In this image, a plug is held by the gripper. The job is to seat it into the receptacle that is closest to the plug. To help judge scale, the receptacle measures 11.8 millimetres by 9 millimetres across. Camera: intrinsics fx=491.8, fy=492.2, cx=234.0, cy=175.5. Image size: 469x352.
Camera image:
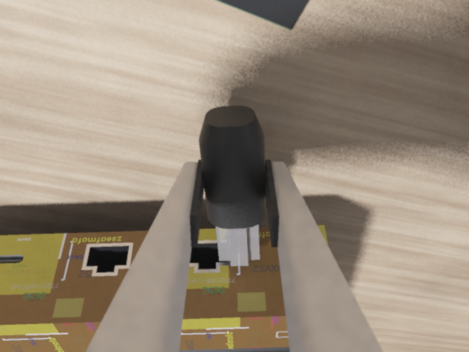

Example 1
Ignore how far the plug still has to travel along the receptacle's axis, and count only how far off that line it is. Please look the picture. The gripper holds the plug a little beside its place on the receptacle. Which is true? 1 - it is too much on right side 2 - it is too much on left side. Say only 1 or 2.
1
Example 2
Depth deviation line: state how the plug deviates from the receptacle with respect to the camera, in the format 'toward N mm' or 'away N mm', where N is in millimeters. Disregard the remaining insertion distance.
toward 1.4 mm
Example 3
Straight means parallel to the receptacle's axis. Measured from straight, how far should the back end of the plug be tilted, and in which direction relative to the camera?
12°, toward the camera
